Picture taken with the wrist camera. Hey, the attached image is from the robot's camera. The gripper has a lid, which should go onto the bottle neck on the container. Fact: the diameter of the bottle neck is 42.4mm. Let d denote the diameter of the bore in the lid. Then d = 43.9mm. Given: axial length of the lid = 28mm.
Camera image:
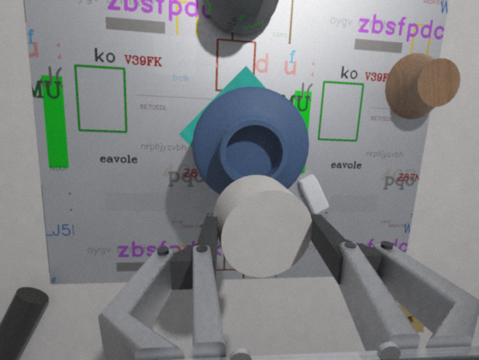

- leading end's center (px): (253, 213)
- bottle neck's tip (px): (254, 154)
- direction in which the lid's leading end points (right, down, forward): [-0.22, -0.28, 0.94]
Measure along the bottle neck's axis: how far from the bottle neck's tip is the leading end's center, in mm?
Hard to tell from nearly end-on: probably 0 to 19 mm. A look from the side would settle it.
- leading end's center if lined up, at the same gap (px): (256, 158)
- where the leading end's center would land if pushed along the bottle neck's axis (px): (251, 206)
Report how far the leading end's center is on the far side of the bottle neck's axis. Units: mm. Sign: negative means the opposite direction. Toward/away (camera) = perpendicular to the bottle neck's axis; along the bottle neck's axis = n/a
31
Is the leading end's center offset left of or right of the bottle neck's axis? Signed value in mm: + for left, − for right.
12
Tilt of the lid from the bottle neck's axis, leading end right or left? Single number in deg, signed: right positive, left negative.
-9
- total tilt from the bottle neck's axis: 10 degrees
